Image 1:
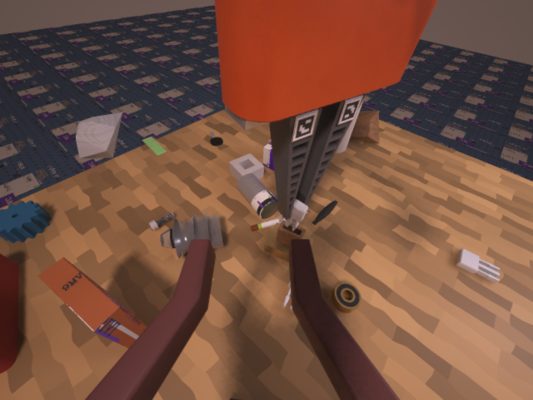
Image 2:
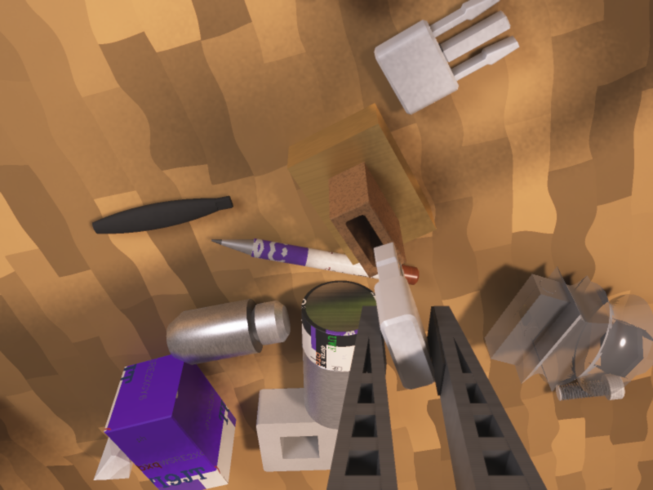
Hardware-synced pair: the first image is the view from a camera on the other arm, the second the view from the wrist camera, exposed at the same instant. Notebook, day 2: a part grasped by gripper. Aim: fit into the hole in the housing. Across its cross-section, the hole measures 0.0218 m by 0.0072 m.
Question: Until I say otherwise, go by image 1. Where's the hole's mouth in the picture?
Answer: [292, 229]
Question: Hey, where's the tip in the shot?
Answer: [287, 224]
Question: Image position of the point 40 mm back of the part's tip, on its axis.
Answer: [295, 203]
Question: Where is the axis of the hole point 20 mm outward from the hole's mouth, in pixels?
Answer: [294, 218]
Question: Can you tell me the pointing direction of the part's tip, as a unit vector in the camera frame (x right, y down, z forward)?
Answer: [-0.10, 0.58, 0.81]
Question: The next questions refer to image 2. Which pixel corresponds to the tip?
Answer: [392, 269]
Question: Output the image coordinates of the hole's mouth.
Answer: [369, 241]
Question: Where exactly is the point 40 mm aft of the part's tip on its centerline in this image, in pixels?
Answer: [409, 352]
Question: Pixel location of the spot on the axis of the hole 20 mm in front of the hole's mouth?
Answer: [373, 281]
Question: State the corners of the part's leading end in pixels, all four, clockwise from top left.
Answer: [373, 248], [393, 241], [410, 289], [391, 295]
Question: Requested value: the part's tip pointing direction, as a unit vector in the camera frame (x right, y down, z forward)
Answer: [-0.02, -0.51, 0.86]
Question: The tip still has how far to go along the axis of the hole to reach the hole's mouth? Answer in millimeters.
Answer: 12.0 mm
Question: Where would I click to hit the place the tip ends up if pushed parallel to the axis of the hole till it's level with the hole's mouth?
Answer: [388, 246]
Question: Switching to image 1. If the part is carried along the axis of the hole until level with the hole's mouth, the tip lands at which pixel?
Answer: [286, 230]
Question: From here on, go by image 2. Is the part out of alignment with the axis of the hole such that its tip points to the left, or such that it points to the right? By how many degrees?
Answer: left, 1°
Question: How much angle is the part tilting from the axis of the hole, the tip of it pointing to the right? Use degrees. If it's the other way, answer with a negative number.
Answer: -1
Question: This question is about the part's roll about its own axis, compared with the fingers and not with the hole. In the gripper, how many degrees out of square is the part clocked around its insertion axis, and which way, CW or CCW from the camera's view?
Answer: 20° CCW
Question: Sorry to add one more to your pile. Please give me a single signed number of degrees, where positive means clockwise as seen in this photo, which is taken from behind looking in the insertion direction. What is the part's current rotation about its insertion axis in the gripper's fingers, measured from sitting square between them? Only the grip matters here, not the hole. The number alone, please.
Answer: -20
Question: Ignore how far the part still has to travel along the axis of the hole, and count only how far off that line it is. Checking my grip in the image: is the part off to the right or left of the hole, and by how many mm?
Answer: Right, 6.2 mm
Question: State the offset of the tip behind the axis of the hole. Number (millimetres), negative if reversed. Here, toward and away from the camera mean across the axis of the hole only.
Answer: 2.8
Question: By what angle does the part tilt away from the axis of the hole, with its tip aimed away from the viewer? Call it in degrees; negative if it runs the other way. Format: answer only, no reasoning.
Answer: 7
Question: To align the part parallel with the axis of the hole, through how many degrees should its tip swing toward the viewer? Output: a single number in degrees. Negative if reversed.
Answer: 7
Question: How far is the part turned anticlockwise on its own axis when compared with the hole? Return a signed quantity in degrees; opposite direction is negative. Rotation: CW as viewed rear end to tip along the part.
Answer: -9
